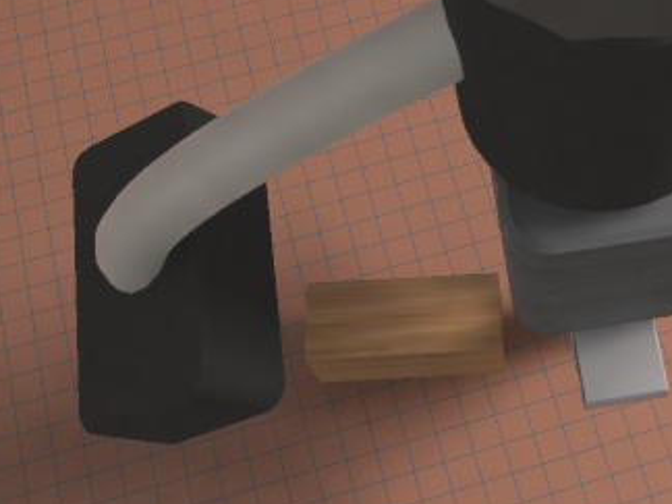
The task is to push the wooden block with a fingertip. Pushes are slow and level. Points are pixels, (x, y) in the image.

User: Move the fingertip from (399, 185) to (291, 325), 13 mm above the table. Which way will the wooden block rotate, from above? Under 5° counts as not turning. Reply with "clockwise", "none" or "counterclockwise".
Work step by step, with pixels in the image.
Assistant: In the image, it goes mostly down.
The center of mass is at (408, 328).
The push's line passes left of the center of mass.
Pushing down, left of the center of mass, turns it counterclockwise.
Answer: counterclockwise
